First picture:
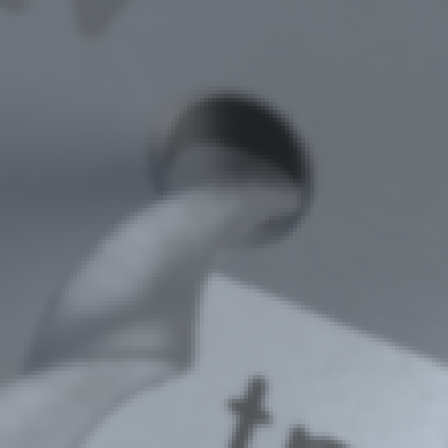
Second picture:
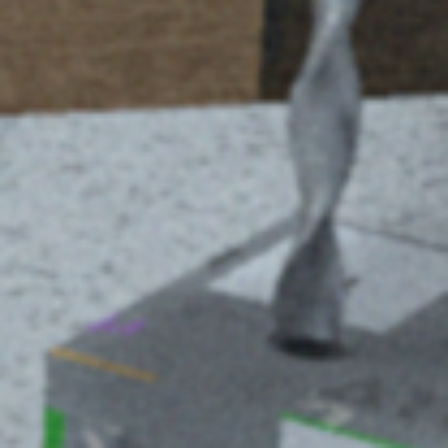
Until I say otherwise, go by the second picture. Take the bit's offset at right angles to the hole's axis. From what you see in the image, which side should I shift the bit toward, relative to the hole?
The right
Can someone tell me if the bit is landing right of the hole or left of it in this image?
It's landing left of it.
